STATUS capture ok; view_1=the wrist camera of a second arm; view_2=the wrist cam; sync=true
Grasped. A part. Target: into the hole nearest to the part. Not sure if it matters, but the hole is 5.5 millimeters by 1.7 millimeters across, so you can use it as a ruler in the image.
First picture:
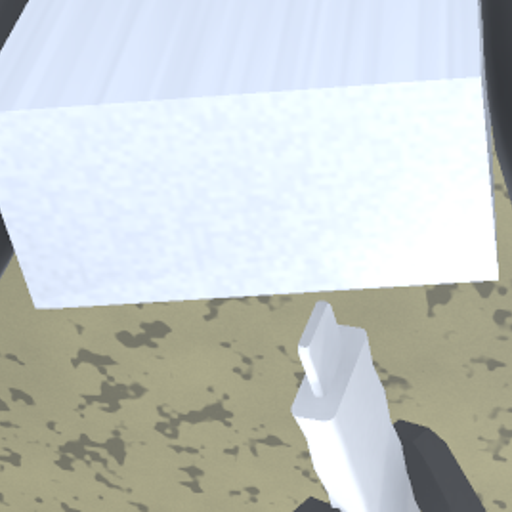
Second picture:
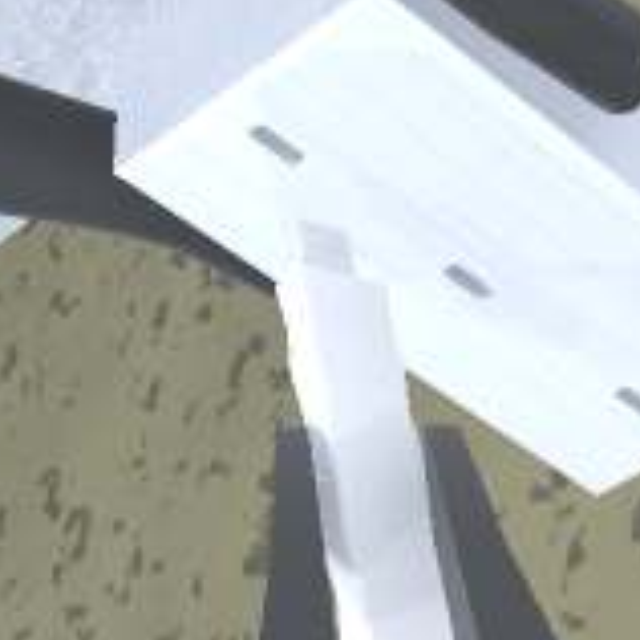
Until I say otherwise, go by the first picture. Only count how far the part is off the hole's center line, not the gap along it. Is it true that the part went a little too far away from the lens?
Yes

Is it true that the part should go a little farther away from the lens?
No

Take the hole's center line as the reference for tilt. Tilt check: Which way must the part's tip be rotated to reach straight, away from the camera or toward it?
The tip must be rotated 7° away from the camera.

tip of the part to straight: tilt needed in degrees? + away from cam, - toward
+7°

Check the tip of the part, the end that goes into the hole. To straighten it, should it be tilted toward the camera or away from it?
Away from it

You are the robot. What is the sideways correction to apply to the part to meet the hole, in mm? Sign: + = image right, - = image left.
-3 mm

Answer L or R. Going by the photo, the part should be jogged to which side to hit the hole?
L

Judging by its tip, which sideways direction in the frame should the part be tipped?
Right
